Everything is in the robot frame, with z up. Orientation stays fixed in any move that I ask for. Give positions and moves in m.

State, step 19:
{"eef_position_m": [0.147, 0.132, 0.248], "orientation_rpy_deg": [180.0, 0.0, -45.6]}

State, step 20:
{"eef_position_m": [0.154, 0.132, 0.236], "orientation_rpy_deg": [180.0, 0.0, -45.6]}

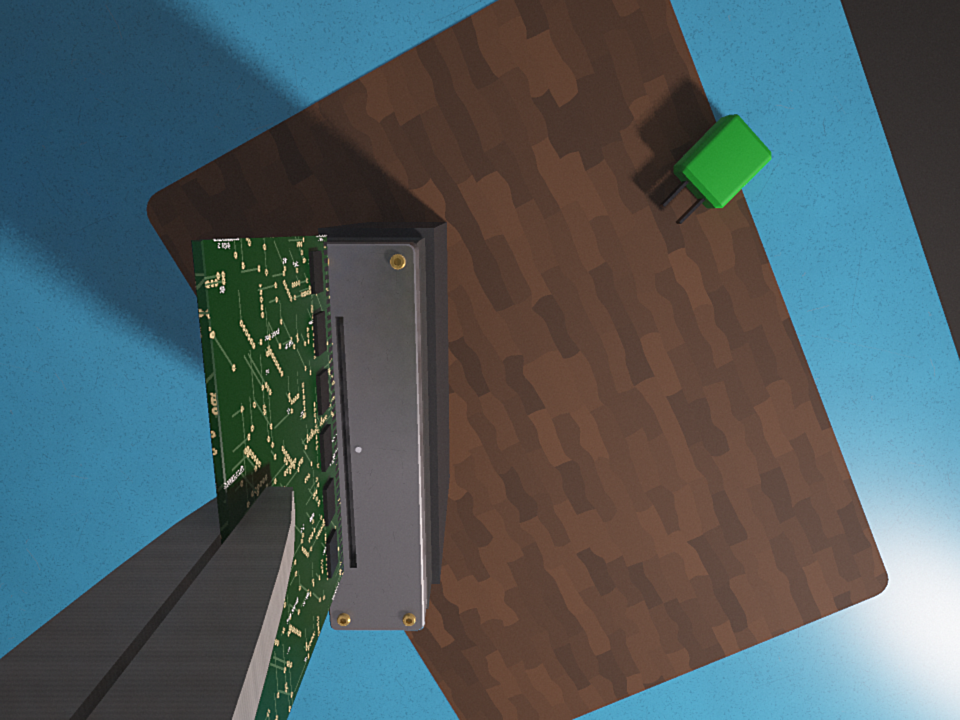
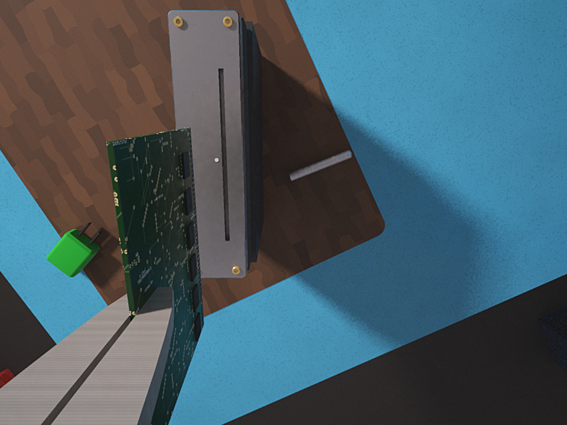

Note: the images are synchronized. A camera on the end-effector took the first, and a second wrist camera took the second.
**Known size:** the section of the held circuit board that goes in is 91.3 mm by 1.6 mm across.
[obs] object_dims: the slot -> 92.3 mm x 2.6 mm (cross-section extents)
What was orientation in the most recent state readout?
[180.0, 0.0, -45.6]
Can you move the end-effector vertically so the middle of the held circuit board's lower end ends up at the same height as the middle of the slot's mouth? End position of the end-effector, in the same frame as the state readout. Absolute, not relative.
[0.154, 0.132, 0.193]
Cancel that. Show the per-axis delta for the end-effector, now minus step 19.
[0.007, 0.000, -0.012]
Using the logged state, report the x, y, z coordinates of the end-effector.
[0.154, 0.132, 0.236]
